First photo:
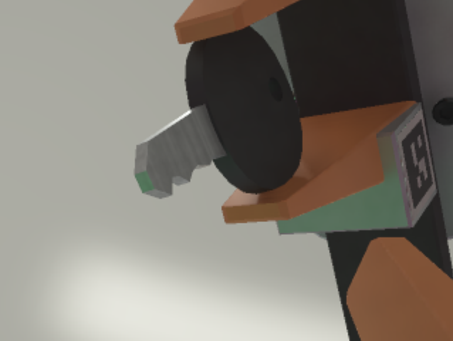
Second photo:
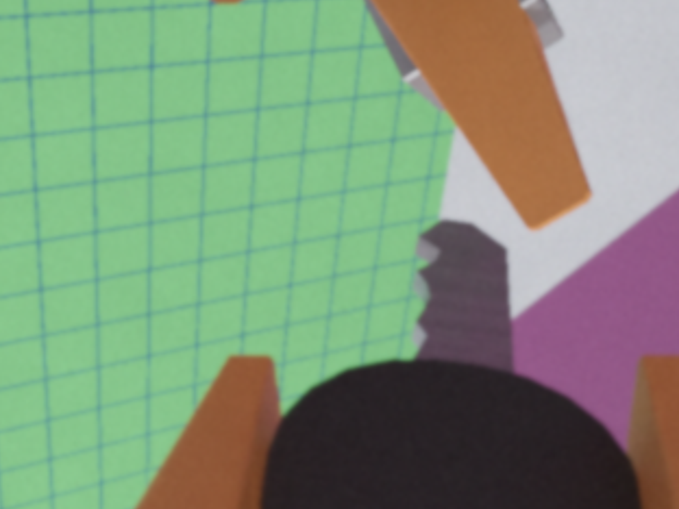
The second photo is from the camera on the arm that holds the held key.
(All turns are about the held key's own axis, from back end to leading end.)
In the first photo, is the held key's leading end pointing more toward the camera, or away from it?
Toward
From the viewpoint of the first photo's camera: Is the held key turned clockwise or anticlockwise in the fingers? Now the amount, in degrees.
Anticlockwise, 10°
